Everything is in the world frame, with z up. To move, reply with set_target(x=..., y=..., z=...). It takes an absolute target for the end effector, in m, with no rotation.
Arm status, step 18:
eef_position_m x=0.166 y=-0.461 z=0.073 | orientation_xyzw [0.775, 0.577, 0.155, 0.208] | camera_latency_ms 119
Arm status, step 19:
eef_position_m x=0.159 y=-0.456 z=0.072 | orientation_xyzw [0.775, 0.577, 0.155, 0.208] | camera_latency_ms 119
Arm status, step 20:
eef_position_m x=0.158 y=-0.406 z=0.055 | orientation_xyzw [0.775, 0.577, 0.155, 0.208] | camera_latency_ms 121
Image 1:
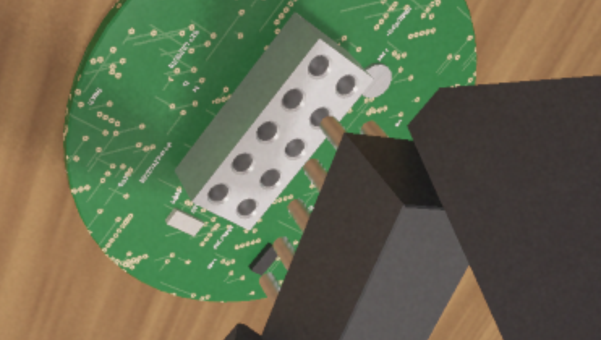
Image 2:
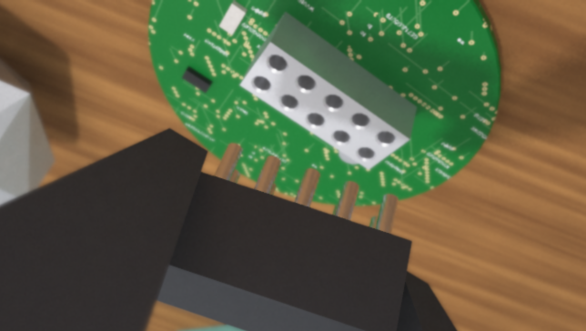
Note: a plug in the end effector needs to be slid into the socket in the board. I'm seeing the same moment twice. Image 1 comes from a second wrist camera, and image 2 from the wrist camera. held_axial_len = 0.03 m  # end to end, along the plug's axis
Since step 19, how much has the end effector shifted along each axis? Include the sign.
x=-0.001 y=0.050 z=-0.017
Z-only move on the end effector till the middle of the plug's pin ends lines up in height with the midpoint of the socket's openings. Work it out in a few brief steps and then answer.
Now at x=0.158 y=-0.406 z=0.055
Move by x=0.000 y=0.000 z=-0.027
x: 0.158 + 0.000 = 0.158
y: -0.406 + 0.000 = -0.406
z: 0.055 - 0.027 = 0.028
=> set_target(x=0.158, y=-0.406, z=0.028)
